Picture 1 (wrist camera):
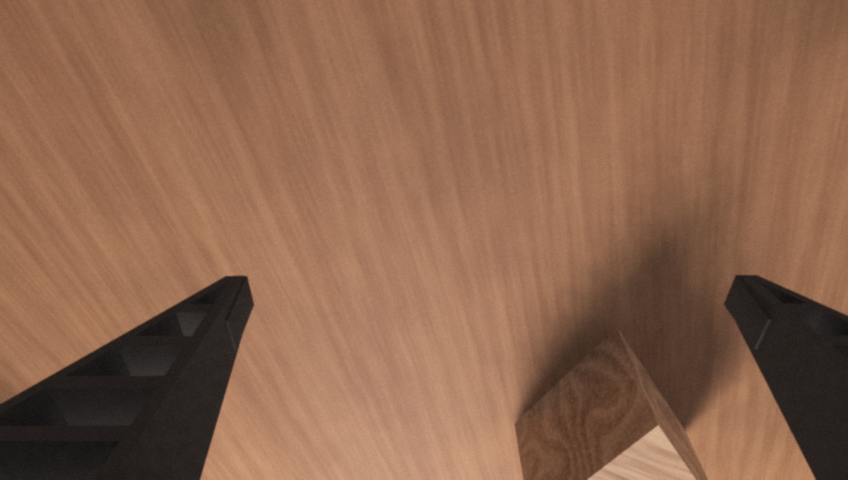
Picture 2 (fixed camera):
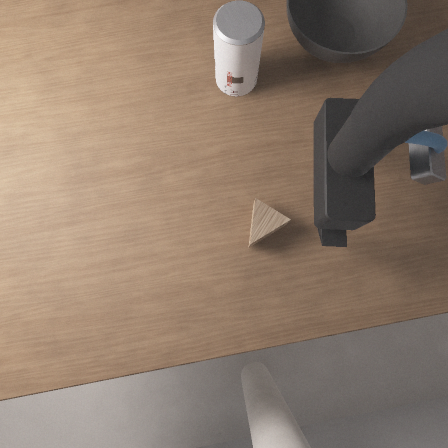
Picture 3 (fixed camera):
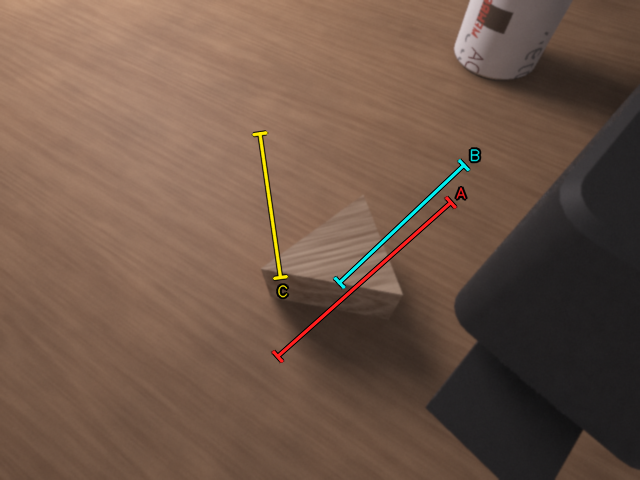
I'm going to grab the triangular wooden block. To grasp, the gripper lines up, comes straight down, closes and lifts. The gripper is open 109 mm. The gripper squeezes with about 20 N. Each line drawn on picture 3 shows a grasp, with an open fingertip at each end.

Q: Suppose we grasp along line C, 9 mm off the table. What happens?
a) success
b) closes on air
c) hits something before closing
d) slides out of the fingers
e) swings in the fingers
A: c
